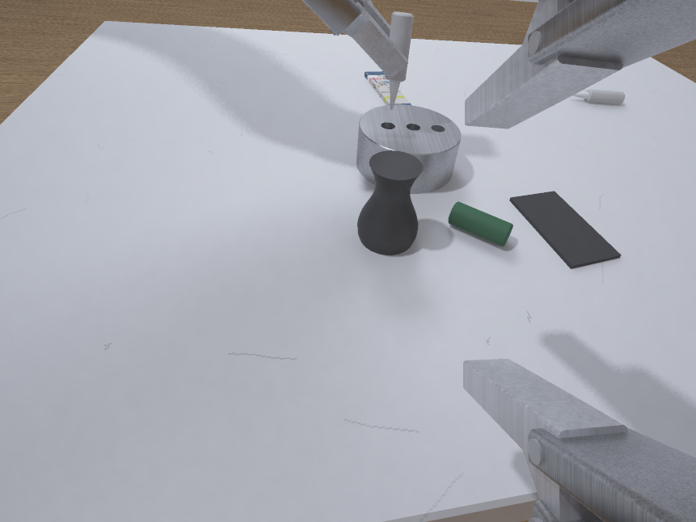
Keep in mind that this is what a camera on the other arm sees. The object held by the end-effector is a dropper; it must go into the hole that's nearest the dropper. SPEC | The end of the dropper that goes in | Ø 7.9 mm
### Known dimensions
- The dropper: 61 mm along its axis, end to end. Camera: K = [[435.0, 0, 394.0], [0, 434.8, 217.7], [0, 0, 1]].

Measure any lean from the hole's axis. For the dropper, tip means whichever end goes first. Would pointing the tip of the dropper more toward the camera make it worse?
Yes
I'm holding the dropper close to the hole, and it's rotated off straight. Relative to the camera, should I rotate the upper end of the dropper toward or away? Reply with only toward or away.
toward
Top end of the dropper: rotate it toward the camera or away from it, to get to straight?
Toward
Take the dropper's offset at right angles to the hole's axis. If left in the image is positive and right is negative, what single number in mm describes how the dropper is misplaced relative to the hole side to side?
-1 mm
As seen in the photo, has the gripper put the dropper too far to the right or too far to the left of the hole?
It has put it too far to the right.
